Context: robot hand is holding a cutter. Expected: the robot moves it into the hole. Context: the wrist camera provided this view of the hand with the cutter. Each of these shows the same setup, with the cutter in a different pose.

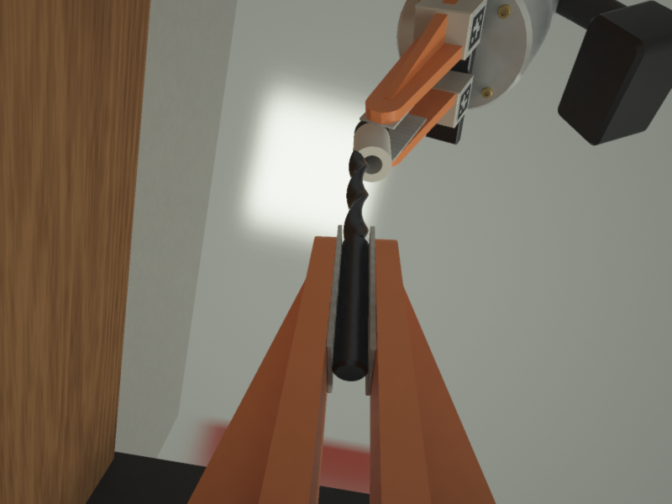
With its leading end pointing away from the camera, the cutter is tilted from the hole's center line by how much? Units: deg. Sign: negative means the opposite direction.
0
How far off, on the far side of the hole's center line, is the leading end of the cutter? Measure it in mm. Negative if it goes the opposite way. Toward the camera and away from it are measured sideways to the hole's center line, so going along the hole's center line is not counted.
-9.7
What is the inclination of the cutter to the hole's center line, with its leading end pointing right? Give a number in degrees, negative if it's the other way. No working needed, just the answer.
0

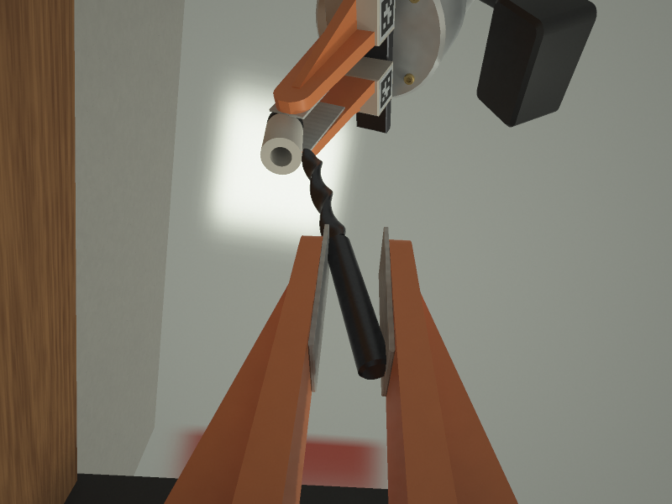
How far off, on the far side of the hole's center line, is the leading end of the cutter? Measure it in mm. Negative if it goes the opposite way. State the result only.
-8.0
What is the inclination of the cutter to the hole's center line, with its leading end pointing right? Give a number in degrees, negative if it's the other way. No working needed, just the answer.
-9

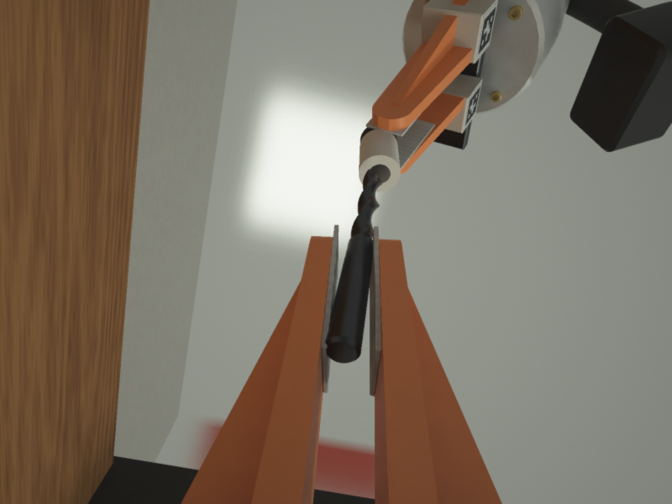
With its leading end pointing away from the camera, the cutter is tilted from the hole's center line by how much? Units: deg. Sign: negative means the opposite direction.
+9
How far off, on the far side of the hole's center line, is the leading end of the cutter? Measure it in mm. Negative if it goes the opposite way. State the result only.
-3.3
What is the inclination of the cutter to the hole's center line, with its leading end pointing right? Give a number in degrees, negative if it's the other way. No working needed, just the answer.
+4

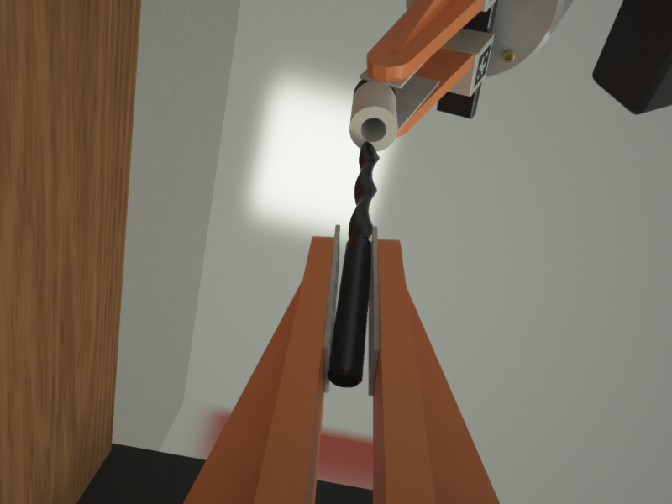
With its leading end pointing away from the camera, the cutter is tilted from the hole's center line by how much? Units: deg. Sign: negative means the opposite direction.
-3
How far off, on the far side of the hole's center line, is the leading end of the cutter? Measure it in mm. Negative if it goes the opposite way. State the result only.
+5.4
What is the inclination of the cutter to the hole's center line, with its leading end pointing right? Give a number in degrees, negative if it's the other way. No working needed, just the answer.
+2

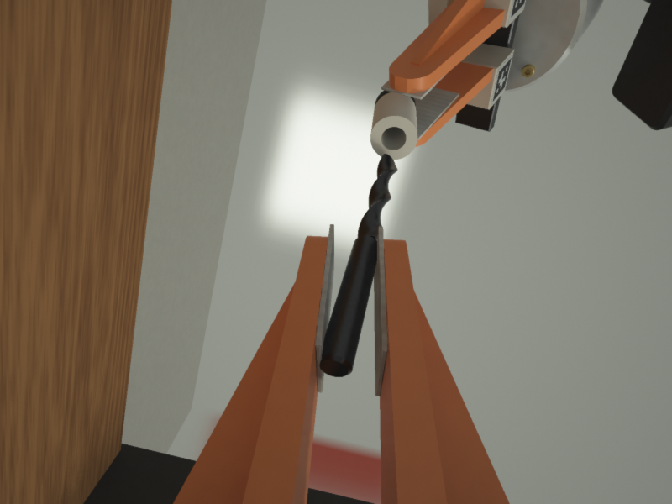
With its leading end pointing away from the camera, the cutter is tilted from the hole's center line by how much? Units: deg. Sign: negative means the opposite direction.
+1
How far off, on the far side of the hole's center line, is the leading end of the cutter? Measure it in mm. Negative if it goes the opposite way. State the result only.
+5.7
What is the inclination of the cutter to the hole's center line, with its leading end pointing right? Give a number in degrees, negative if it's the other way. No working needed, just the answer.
+6

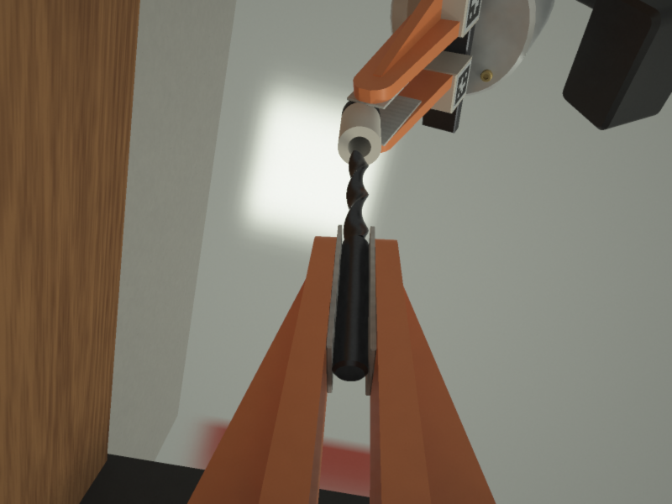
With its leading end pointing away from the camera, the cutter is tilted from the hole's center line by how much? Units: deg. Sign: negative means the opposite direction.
0
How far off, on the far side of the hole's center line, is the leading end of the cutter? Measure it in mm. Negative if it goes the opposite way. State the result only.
0.0
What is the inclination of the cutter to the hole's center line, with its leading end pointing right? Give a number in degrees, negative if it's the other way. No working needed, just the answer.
0

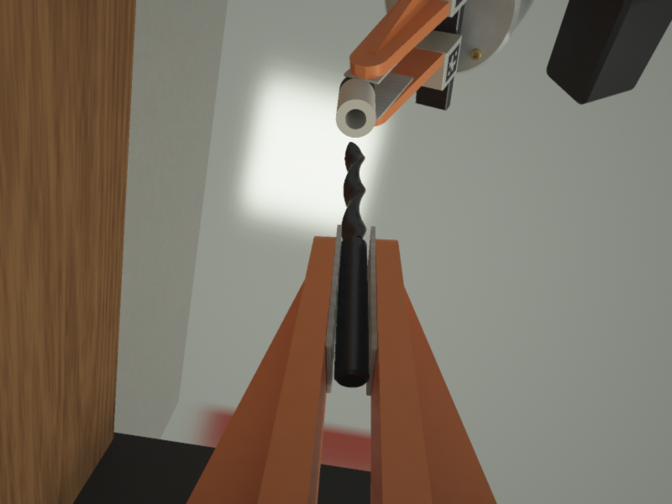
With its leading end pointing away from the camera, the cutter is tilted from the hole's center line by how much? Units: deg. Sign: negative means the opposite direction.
-2
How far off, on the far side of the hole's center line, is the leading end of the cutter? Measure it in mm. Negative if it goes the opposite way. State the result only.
-1.7
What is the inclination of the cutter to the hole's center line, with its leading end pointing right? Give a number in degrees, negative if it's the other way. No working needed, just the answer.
-1
